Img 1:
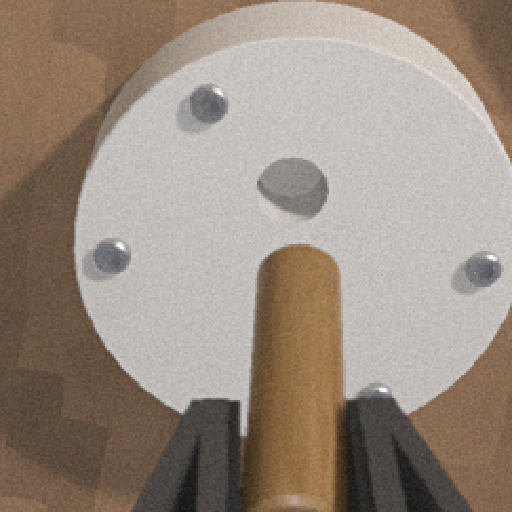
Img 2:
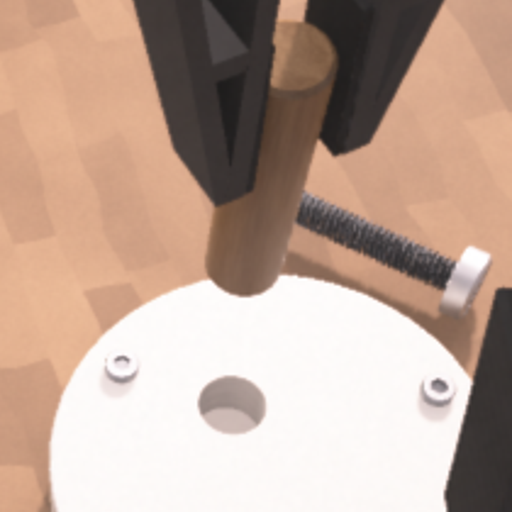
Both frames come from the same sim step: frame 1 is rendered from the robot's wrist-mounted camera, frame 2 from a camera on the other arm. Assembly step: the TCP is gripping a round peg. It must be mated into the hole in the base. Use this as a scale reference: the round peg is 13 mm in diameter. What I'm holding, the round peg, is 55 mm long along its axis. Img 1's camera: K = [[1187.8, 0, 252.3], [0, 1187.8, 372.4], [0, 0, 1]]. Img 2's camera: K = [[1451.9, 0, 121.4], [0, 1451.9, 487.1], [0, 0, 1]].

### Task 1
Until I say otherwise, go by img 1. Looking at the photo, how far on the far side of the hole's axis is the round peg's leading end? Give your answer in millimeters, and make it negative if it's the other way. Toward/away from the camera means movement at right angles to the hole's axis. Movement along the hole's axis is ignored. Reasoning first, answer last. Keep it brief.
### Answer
Img 1: leading end at (299, 276), hole at (292, 191)
Img 2: leading end at (242, 265), hole at (232, 404)
Let g be the gap along the axis, d the offset away from img 1's camera, and s the offset to the right in img 1
s ≈ 0.2 mm
In img 1 it looks 13.0 mm out along the axis: 0.41 g + 0.91 d = 13.0
In img 2 it looks 23.2 mm out along the axis: 0.52 g - 0.62 d + 0.59 s = 23.2
Solving: g = 40.0 mm, d = -3.7 mm
Answer: -3.7
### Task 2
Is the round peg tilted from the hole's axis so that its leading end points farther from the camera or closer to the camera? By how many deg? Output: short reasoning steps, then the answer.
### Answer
Leading end at (299, 276)
50 mm back along its center line: (294, 509)
If it were straight, that would be at (312, 477)
The difference has a component of 32.0 px farther from the camera
At about 6.59 px/mm, that's 32.0 / 6.59 = 4.9 mm
Its rear end leans asin(4.9 / 50) = 6° that way, so its leading end points closer to the camera
Answer: closer, 6°
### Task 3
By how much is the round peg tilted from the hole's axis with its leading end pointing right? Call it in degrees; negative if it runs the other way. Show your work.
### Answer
Leading end at (299, 276)
50 mm back along its center line: (294, 509)
If it were straight, that would be at (312, 477)
The difference has a component of 20.6 px left
At about 8.4 px/mm, that's 20.6 / 8.4 = 2.5 mm
Its rear end leans asin(2.5 / 50) = 3° that way, so its leading end points right
Answer: 3
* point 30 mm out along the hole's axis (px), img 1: (297, 267)
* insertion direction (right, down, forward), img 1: [0.00, -0.54, 0.84]
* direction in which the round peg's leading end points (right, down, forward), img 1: [0.04, -0.62, 0.78]
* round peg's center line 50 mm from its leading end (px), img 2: (284, 78)
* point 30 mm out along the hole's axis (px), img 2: (248, 315)
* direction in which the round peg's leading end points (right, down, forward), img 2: [-0.04, 0.36, 0.93]
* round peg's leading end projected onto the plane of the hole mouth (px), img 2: (222, 390)
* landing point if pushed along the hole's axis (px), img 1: (292, 172)
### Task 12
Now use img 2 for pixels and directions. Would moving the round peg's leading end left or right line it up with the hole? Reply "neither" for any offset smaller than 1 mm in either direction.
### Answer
right
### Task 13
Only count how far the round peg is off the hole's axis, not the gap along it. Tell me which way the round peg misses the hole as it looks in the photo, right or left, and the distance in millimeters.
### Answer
Left, 2.4 millimeters
